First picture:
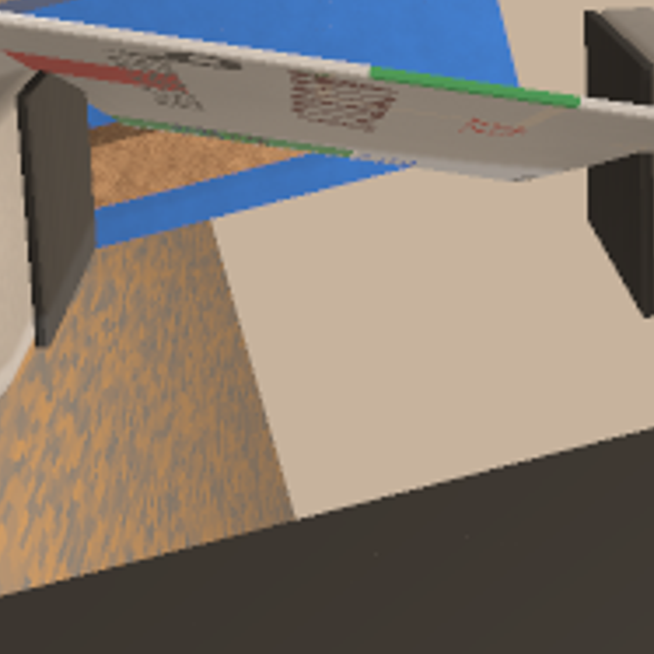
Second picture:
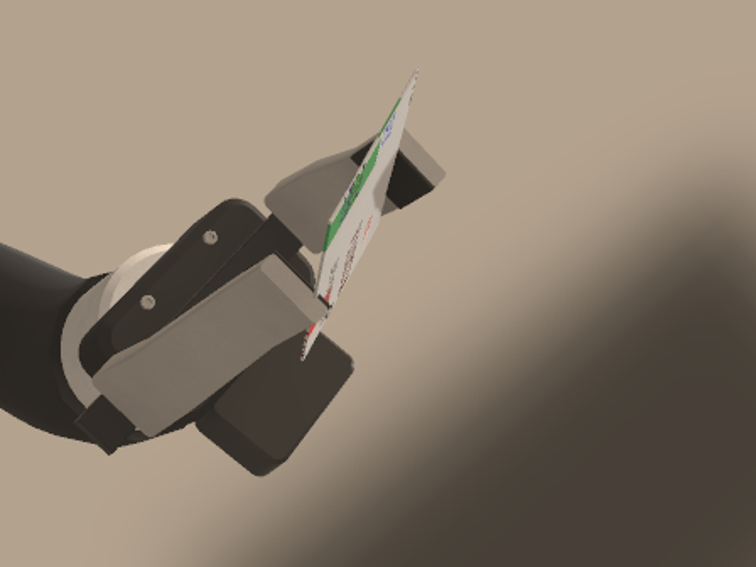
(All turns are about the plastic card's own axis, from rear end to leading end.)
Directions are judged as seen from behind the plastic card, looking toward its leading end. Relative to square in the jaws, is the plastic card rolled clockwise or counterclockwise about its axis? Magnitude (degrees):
11° clockwise
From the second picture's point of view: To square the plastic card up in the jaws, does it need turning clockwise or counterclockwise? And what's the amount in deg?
11° clockwise
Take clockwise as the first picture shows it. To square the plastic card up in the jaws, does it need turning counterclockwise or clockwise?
counterclockwise
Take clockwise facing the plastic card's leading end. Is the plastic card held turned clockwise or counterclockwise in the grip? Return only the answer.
counterclockwise
